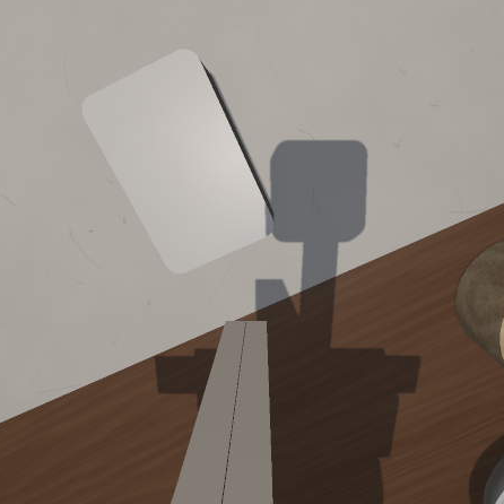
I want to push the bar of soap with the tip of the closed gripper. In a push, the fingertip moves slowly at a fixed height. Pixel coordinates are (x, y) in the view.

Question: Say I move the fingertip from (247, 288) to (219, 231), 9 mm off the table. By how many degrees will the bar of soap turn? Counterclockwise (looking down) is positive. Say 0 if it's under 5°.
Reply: 0
